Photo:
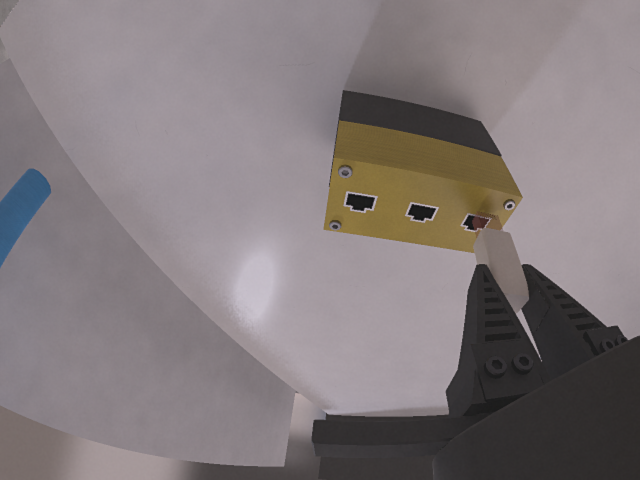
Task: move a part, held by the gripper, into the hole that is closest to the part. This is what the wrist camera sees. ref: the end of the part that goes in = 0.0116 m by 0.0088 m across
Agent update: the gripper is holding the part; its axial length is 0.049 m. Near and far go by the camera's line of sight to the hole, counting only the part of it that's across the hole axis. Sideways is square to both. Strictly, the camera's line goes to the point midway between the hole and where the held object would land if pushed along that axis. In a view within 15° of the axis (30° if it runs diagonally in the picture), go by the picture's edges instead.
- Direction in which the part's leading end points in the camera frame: [0.20, -0.69, 0.70]
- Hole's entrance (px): (476,222)

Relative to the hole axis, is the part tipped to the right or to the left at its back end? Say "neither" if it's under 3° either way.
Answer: neither
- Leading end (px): (485,218)

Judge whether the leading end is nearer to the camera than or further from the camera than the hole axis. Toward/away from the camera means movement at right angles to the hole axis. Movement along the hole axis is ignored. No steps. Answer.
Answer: Nearer
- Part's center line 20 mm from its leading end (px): (494,247)

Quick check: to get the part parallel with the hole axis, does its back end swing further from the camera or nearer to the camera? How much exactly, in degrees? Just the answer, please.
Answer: Further, 8°

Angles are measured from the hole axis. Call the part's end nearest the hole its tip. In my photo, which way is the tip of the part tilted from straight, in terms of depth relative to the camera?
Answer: Away from the camera
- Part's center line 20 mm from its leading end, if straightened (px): (495,251)
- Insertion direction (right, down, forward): [0.12, -0.77, 0.63]
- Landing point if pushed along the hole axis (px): (483,214)
